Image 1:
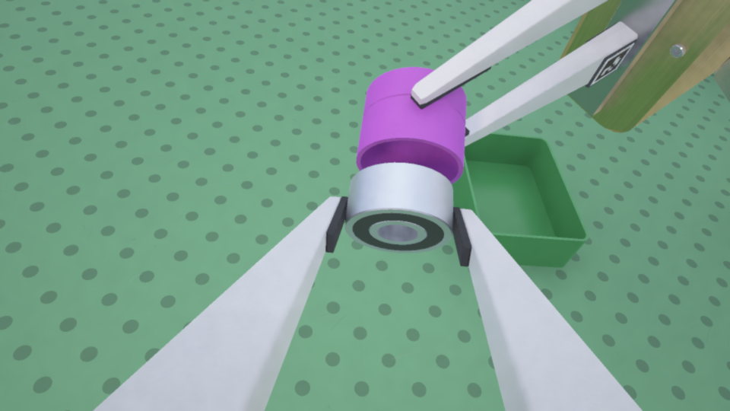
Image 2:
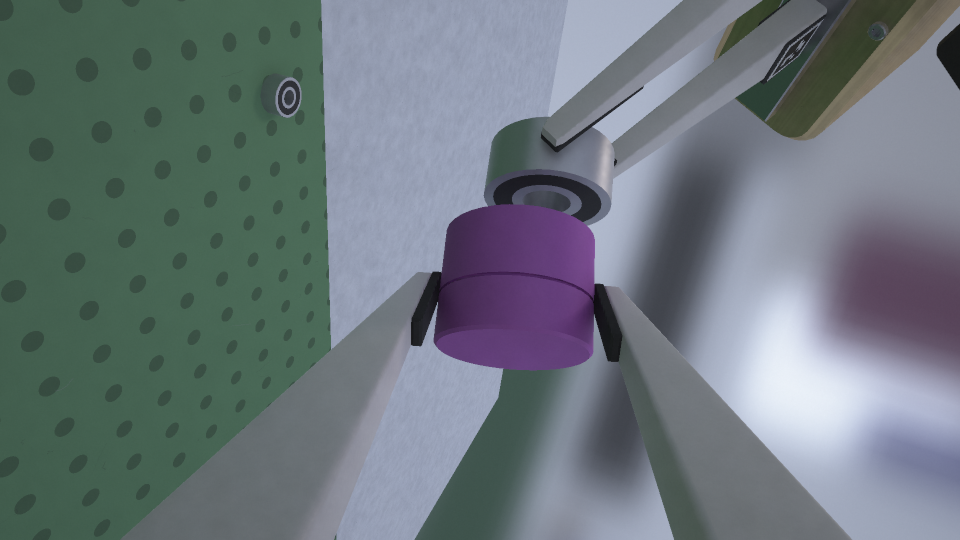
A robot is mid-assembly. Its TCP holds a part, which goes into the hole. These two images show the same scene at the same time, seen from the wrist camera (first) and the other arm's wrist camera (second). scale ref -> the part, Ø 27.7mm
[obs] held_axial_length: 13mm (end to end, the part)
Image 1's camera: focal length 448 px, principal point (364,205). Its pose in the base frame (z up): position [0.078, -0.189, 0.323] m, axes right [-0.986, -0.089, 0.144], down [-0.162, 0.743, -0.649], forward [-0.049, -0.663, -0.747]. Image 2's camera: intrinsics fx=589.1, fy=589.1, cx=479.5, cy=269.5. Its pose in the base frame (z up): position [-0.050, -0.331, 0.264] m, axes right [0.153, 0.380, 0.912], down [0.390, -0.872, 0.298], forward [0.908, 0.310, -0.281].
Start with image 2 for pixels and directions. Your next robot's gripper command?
Swing the part's rear end 3 degrees left, pivoting on its leading end. Shift the part 5 mm left and 2 mm towards the camera. Then guide it straight in.
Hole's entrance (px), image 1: (408,167)
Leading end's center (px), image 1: (400,190)
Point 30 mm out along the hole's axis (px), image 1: (398,267)
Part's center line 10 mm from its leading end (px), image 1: (398,224)
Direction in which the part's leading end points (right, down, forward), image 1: [0.10, -0.89, 0.45]
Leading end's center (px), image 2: (546,202)
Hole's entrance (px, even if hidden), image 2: (519,240)
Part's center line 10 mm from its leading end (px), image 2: (550,162)
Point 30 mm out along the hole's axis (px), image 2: (527,122)
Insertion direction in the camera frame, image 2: [-0.09, 0.92, -0.38]
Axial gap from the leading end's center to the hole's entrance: 10 mm
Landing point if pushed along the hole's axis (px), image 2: (544,245)
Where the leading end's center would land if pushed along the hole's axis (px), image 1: (404,157)
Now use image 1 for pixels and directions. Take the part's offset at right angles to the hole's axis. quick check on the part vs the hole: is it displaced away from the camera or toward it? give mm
toward the camera, 5 mm
